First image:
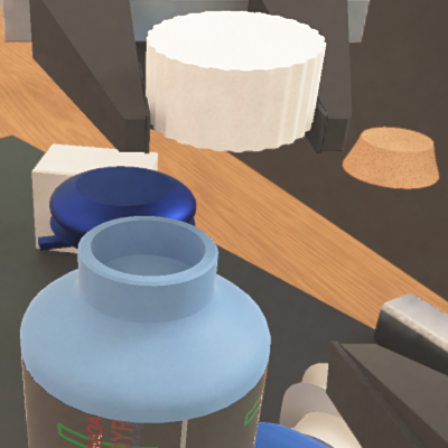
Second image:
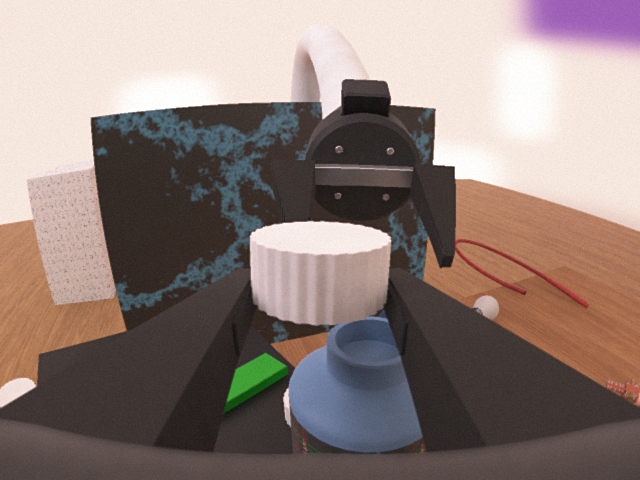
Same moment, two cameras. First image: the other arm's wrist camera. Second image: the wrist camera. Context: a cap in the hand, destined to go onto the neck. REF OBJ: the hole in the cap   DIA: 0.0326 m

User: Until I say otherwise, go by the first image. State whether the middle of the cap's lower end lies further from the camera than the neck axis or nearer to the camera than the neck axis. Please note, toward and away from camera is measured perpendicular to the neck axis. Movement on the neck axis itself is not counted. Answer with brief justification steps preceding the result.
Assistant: The first image: bottom at [228, 114], neck at [148, 246]
The second image: bottom at [319, 294], neck at [371, 338]
Let g be the gap along the axis, d the offset away from the first image's camera, and s the offset to the right in the first image
s ≈ 15.4 mm
In the first image it looks 29.5 mm out along the axis: 0.88 g + 0.48 d - 0.03 s = 29.5
In the second image it looks 10.7 mm out along the axis: 0.82 g - 0.57 d - 0.01 s = 10.7
Solving: g = 24.9 mm, d = 16.8 mm
So: Further
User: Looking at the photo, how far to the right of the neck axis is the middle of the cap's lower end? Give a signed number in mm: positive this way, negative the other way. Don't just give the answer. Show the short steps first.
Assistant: Bottom at [228, 114], neck at [148, 246]
Gap along the axis ≈ 24.9 mm
Pushed straight on, it lands at [218, 216]
Its miss has a component of 67.8 px to the right
Scale that way ≈ 4.39 px/mm
Offset = 67.8 / 4.39 = 15.4 mm
So: +15.4
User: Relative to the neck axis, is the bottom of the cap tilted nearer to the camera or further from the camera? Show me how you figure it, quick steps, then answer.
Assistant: Bottom at [228, 114]
10 mm back along its center line: [232, 69]
If it were straight, that would be at [232, 67]
The difference has a component of 1.3 px nearer to the camera
At about 1.28 px/mm, that's 1.3 / 1.28 = 1.0 mm
Its tail end leans asin(1.0 / 10) = 6° that way, so its bottom points further from the camera
So: Further
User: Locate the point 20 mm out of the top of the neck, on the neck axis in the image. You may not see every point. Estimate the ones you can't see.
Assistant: [151, 160]
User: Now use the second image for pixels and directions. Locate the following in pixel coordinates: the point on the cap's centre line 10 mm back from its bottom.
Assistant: [320, 259]
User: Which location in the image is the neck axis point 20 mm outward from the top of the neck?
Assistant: [375, 286]
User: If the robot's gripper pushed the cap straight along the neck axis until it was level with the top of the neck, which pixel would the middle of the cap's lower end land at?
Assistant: [319, 366]
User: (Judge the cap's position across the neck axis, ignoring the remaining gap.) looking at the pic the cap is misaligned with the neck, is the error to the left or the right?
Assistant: to the left
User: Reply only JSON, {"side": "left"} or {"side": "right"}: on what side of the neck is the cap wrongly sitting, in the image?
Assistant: {"side": "left"}
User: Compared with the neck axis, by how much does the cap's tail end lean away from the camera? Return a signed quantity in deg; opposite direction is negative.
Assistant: +6
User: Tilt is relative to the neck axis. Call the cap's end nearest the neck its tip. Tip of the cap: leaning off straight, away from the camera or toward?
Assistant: Toward
